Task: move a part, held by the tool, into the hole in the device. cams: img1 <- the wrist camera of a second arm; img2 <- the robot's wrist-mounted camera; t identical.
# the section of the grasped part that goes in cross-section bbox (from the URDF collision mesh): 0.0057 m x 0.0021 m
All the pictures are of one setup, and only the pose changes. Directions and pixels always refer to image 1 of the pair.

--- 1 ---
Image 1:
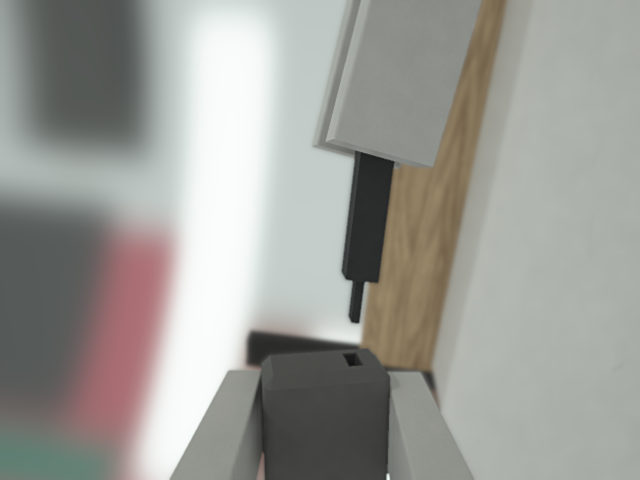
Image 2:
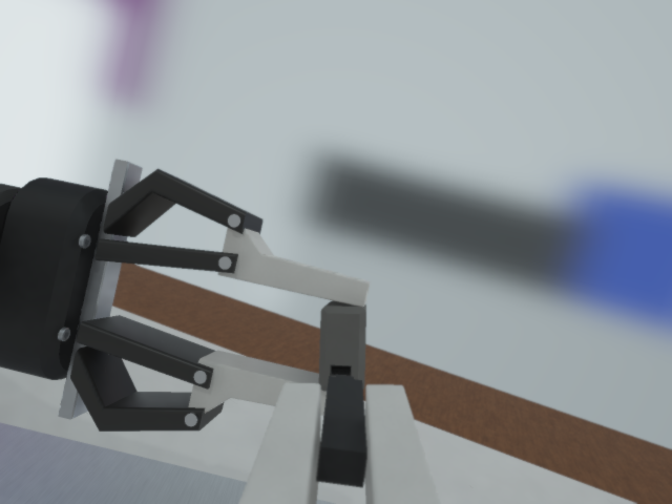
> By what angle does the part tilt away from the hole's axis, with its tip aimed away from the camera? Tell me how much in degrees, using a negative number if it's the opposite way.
-4
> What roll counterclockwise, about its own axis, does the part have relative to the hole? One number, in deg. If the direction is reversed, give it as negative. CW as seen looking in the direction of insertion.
-6
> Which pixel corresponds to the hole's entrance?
(352, 359)
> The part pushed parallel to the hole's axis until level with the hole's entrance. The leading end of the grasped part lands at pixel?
(353, 356)

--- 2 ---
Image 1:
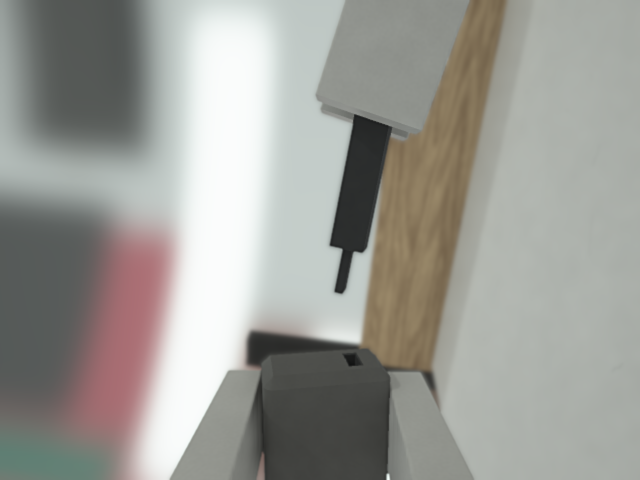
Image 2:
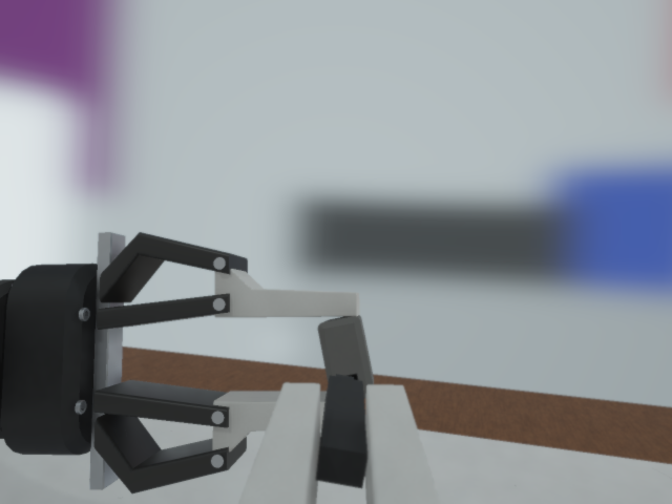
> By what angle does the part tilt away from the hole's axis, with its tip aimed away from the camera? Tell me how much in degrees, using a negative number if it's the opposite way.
-3
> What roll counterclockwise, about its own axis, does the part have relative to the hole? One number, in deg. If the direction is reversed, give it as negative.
-22
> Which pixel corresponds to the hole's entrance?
(352, 359)
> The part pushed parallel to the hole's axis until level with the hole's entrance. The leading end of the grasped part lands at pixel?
(339, 360)
